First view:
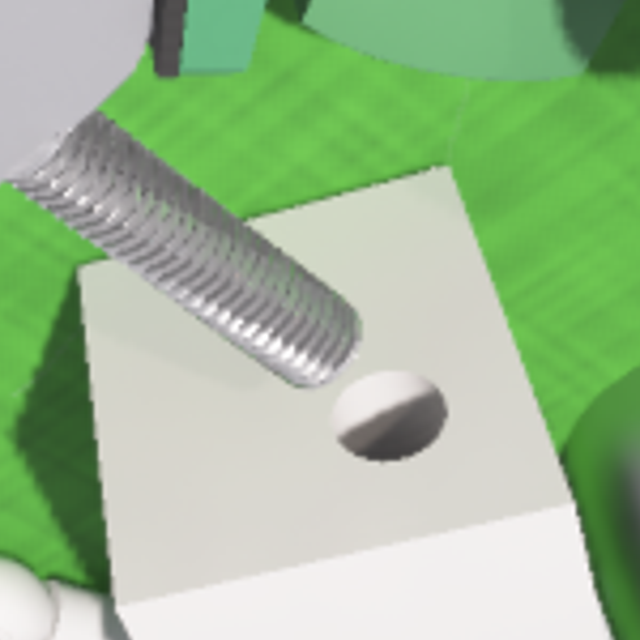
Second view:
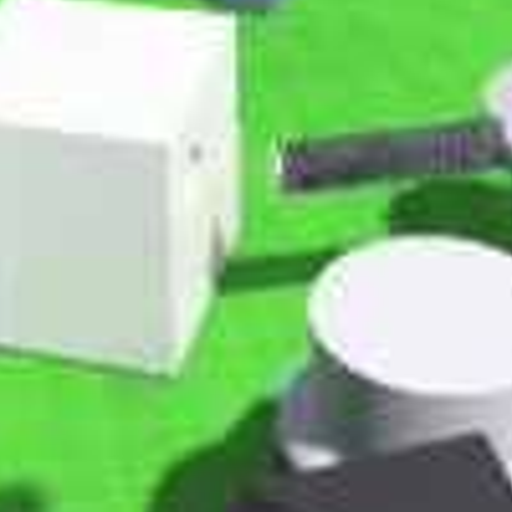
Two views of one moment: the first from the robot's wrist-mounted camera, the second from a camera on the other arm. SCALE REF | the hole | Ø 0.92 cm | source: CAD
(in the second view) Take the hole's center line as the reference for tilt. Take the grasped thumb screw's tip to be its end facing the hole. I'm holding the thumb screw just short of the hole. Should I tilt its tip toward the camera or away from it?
Away from the camera.
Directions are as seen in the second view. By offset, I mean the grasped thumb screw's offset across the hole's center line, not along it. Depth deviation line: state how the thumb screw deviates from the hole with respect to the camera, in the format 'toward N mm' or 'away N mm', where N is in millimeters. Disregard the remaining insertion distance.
away 2.2 mm
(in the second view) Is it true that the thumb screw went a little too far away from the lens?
Yes
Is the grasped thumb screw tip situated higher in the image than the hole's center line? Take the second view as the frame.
yes
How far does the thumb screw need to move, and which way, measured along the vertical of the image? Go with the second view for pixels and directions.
2.3 mm toward the bottom
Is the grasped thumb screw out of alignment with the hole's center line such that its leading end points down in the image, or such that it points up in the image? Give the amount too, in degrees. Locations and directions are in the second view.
down, 15°
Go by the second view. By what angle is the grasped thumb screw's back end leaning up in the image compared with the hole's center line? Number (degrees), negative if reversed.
+15
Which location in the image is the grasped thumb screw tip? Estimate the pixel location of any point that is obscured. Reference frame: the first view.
(322, 346)
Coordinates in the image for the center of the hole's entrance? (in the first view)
(388, 415)
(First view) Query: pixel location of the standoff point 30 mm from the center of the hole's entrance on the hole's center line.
(303, 148)
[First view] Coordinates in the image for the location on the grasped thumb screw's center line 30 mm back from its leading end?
(52, 145)
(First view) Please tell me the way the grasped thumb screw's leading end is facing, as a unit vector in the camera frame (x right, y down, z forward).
[0.73, 0.52, 0.45]
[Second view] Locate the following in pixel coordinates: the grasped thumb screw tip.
(273, 170)
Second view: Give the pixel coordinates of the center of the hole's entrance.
(192, 176)
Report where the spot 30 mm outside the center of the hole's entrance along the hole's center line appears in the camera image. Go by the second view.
(413, 207)
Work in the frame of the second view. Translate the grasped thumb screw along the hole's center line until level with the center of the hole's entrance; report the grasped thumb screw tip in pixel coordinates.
(198, 160)
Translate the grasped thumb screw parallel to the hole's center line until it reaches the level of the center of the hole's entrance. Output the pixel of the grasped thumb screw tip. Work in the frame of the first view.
(351, 430)
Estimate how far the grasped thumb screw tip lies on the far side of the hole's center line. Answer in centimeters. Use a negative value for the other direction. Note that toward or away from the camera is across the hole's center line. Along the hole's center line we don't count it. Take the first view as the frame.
-0.05
